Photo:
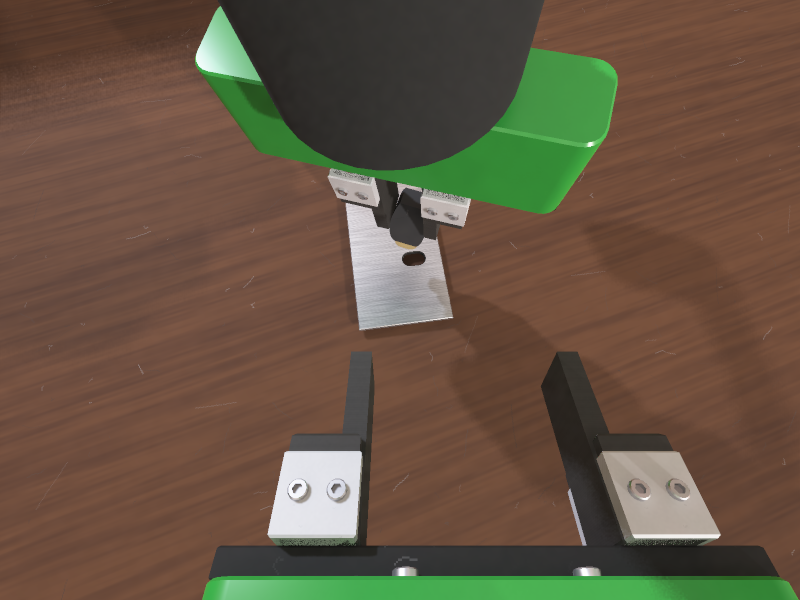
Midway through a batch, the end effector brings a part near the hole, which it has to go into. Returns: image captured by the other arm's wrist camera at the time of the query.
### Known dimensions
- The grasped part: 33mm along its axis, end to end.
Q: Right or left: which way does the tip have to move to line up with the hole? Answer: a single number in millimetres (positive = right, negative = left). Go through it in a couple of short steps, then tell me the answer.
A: Tip at (406, 242), hole at (413, 258)
Gap along the axis ≈ 21.4 mm
Pushed straight in, it lands at (405, 260)
Its miss has a component of 8.6 px left
Scale that way ≈ 1.73 px/mm
Offset = 8.6 / 1.73 = 5.0 mm
Answer: 5.0

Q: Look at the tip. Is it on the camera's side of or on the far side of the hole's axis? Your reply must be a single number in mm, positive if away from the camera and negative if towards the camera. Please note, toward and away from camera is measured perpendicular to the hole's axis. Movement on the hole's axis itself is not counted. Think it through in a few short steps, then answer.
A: Tip at (406, 242), hole at (413, 258)
Gap along the axis ≈ 21.4 mm
Pushed straight in, it lands at (405, 260)
Its miss has a component of 3.1 px towards the camera
Scale that way ≈ 1.55 px/mm
Offset = 3.1 / 1.55 = 2.0 mm
Answer: -2.0

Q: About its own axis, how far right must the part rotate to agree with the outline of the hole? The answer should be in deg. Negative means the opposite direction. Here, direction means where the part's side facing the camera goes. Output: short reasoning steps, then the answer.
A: Across its tip, its midline runs from (395, 239) to (416, 245)
Matched to the hole, that would run from (395, 243) to (416, 242)
So it's rolled about 24° left
Answer: 24

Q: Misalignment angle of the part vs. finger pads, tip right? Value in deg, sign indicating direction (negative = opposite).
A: -6

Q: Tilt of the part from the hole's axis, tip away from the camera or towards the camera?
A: Towards

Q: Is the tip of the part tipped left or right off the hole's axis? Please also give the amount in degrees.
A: 5 deg left
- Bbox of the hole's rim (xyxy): [402, 251, 425, 265]
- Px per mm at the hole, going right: 1.7
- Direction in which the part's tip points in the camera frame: [-0.11, 0.48, 0.87]
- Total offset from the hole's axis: 5.4 mm
